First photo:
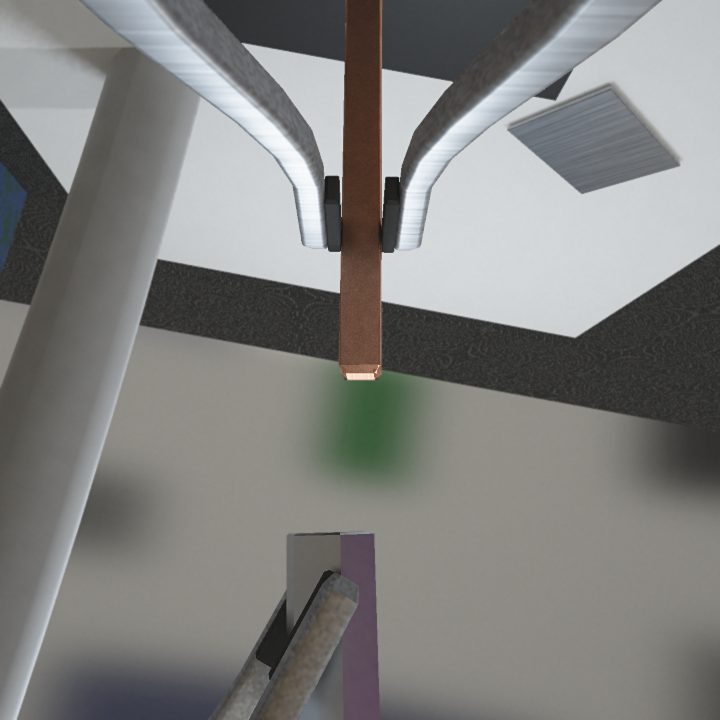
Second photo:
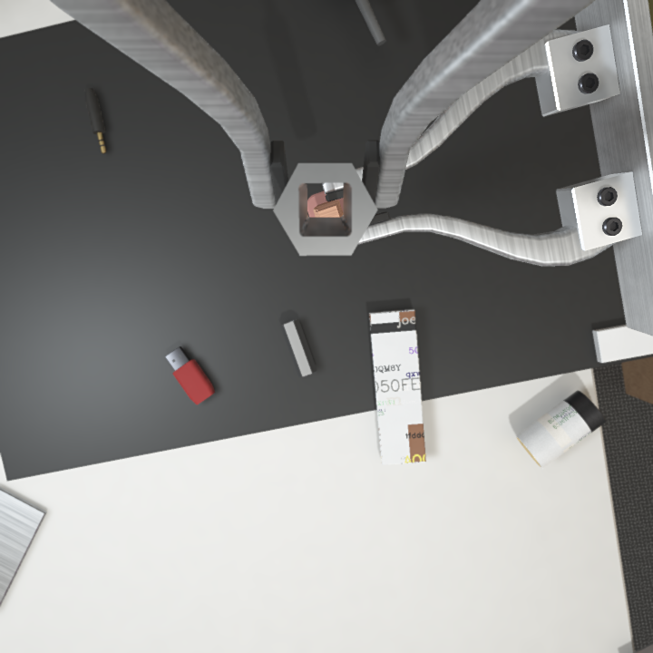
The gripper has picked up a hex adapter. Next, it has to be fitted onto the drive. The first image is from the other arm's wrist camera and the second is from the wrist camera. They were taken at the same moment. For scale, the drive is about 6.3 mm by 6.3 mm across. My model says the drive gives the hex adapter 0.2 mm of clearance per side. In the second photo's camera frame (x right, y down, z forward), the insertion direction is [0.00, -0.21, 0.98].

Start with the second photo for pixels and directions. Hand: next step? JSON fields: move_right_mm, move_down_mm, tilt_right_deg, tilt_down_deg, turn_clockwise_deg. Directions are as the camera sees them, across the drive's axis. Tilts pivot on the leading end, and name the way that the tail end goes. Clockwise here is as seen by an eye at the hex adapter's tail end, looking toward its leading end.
{"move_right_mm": 1.1, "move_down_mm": 4.1, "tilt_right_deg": 0, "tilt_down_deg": -2, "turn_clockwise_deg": -18}
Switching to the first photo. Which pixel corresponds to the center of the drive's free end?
(360, 376)
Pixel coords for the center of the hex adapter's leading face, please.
(329, 532)
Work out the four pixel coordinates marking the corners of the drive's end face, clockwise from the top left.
(342, 372), (376, 372), (377, 380), (344, 380)
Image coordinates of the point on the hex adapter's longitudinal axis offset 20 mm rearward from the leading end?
(331, 682)
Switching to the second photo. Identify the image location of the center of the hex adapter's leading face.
(325, 198)
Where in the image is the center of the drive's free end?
(330, 217)
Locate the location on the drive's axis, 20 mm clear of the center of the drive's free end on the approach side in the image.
(330, 220)
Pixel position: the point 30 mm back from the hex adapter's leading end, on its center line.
(325, 207)
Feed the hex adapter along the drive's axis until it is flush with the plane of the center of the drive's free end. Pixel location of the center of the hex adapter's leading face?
(325, 199)
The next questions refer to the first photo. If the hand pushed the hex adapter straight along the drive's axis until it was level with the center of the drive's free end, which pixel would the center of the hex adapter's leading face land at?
(332, 376)
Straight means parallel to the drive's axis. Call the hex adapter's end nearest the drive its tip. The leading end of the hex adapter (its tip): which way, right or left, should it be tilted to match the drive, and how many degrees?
Right, 2°
